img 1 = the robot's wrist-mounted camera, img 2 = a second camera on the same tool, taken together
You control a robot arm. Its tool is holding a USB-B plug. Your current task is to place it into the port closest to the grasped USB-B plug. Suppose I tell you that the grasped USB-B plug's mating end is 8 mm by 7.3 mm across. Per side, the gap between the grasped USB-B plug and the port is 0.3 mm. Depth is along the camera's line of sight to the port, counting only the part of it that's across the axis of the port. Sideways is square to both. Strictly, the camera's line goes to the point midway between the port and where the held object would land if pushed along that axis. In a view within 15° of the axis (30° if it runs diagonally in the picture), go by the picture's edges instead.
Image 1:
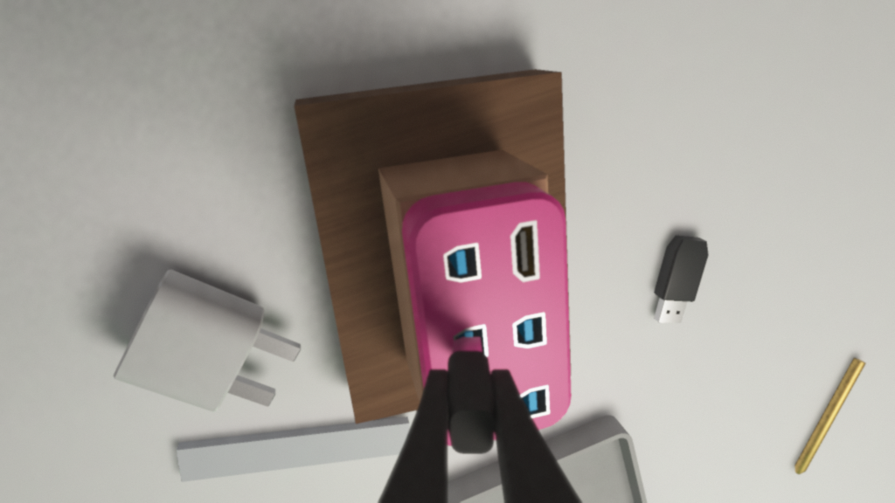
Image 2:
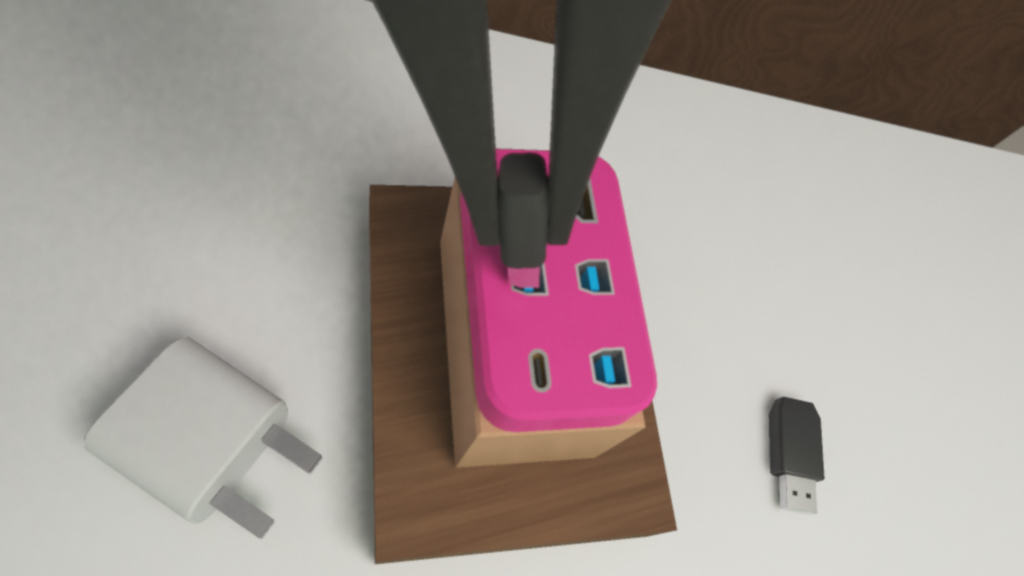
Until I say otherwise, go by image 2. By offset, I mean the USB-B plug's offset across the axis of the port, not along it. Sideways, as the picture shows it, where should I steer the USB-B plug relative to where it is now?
Further right

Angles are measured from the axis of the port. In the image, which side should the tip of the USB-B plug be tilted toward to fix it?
Left

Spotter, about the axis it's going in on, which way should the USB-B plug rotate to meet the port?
Counterclockwise

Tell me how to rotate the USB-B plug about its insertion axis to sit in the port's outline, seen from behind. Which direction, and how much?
Counterclockwise, 6 degrees

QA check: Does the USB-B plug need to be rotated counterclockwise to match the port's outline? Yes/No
Yes

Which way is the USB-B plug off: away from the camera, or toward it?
toward
